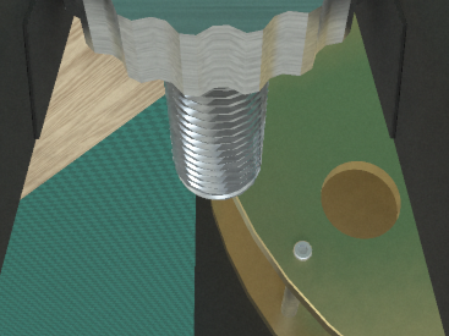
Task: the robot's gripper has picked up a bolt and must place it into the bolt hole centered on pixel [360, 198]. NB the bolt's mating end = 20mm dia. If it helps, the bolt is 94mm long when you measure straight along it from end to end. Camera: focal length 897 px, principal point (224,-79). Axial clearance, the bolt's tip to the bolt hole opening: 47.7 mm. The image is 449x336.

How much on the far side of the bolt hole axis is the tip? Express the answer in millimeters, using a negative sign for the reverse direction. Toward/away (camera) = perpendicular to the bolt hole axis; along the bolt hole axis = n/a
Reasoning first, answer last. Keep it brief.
Tip at (217,158), bolt hole at (360,198)
Gap along the axis ≈ 47.7 mm
Pushed straight in, it lands at (217,232)
Its miss has a component of 64.4 px toward the camera
Scale that way ≈ 3.67 px/mm
Offset = 64.4 / 3.67 = 17.5 mm
Answer: -17.5
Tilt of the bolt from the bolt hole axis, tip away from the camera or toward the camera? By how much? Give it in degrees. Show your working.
If it were straight, the bolt would be seen about 23° from end-on
It's seen about 23° from end-on
Its rear end leans 23 - 23 = 0°
Answer: 0°
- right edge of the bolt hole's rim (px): (400,207)
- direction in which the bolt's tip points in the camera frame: [0.00, 0.61, 0.79]
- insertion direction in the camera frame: [-0.01, 0.62, 0.78]
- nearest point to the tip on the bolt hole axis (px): (387,120)
